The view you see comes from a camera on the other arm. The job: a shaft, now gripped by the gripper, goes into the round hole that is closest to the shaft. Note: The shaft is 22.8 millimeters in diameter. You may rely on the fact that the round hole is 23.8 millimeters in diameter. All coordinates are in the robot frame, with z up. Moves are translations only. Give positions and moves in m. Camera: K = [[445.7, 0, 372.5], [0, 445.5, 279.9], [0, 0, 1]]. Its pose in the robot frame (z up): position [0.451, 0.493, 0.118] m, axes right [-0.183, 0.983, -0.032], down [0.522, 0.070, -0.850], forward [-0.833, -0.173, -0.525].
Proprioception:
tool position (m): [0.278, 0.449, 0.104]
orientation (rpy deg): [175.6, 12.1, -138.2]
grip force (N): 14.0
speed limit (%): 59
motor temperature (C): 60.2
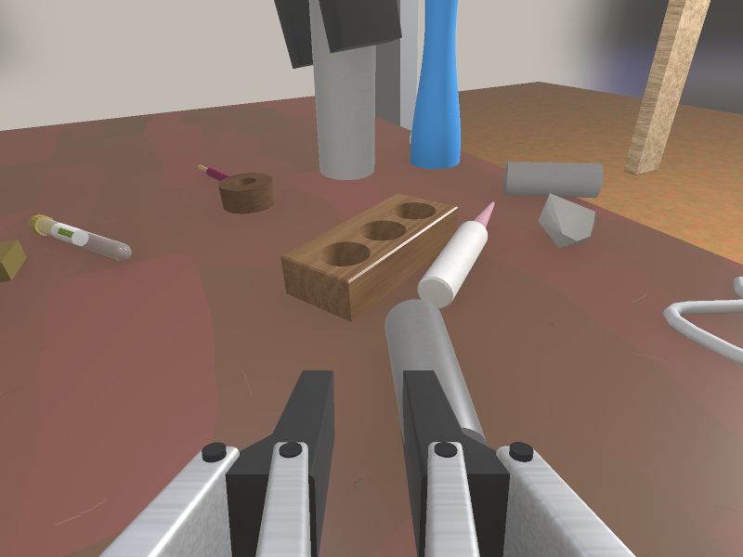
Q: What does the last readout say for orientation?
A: [175.6, 12.1, -138.2]
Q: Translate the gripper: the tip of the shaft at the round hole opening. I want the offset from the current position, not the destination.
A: [0.002, -0.003, -0.039]
